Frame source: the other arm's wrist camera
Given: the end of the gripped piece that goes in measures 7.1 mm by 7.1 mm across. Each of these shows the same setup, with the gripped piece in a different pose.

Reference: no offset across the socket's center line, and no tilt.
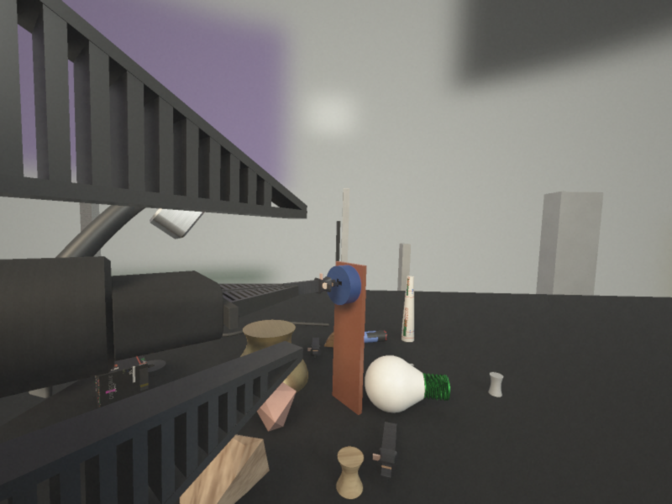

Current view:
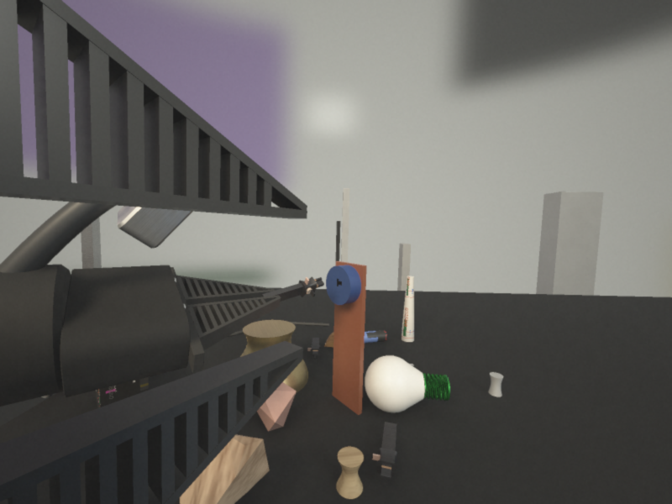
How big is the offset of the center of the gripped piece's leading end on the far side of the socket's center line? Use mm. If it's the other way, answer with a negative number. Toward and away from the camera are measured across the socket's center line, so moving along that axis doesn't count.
-4
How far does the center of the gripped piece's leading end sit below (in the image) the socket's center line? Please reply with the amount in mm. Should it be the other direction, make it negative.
-3

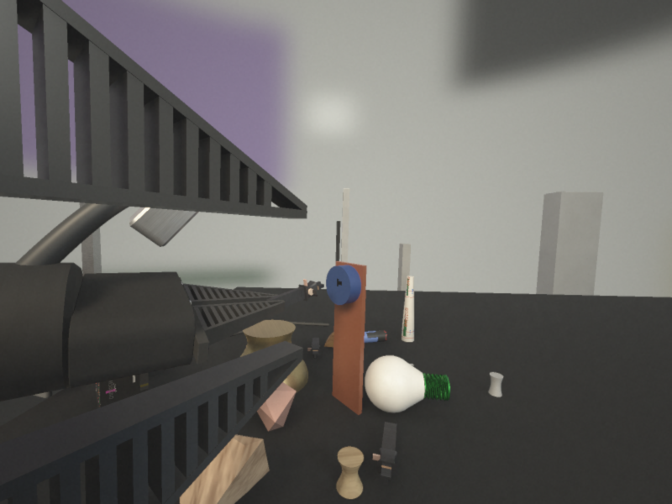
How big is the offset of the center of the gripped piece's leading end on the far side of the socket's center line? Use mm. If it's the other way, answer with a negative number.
2

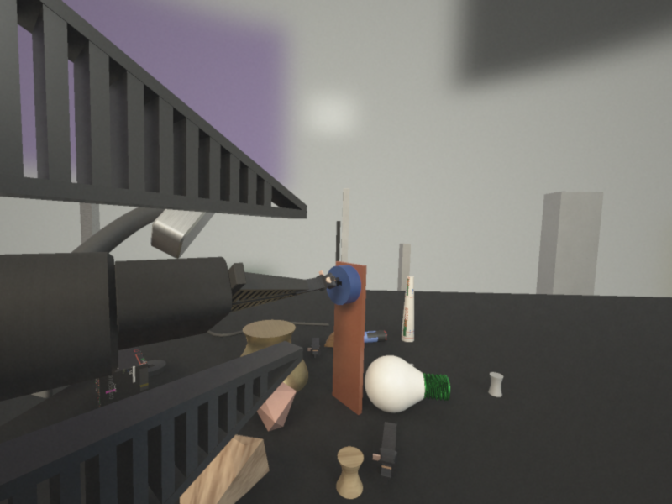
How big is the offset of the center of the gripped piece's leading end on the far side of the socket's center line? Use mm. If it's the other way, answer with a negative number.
-1
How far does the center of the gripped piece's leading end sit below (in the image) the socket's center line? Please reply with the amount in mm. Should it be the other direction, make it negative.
-4

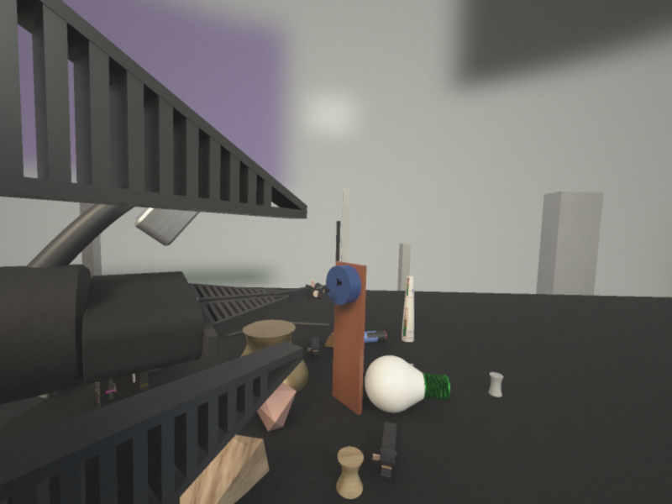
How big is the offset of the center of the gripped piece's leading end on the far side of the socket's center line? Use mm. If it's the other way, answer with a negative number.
1
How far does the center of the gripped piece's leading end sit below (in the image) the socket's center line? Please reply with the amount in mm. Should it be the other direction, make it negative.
5

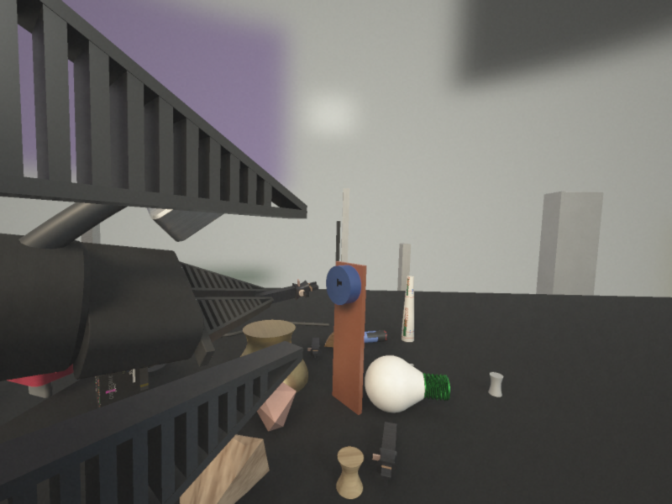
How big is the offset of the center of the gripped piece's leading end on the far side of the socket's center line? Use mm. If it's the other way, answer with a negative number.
5
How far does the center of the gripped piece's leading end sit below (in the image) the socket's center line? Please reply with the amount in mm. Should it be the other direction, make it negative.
0

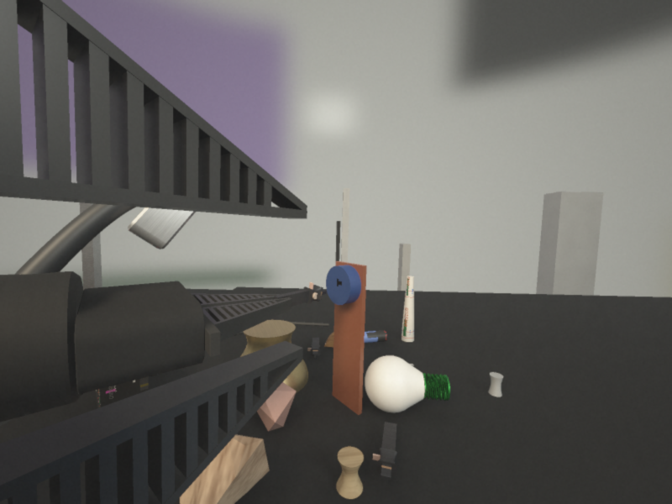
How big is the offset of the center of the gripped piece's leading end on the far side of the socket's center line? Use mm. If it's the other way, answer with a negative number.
2
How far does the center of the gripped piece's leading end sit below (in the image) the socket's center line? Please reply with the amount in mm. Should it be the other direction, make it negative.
6

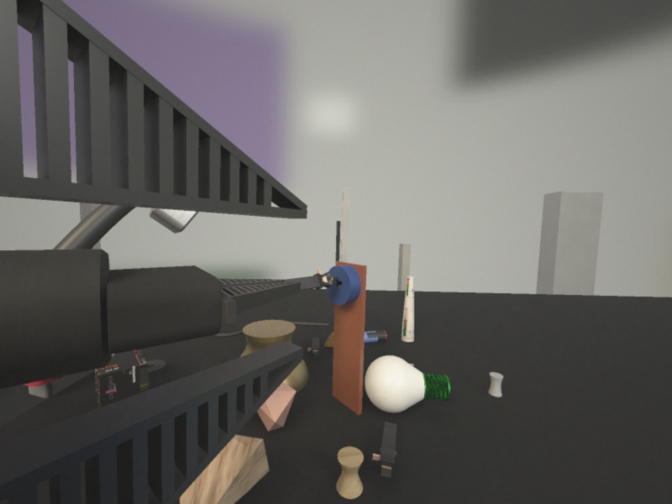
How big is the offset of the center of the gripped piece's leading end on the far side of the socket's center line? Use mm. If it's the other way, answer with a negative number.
-1
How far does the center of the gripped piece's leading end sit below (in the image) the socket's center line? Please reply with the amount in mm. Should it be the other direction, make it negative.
-4
